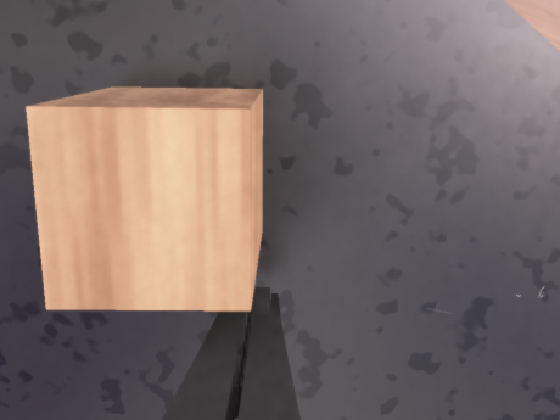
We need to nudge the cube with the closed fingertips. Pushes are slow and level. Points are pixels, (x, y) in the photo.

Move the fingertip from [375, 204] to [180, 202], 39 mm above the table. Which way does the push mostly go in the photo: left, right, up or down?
left

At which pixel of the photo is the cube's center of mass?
[171, 182]

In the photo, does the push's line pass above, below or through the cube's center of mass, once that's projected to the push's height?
Through it

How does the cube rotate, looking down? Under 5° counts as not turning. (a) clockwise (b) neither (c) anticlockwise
b
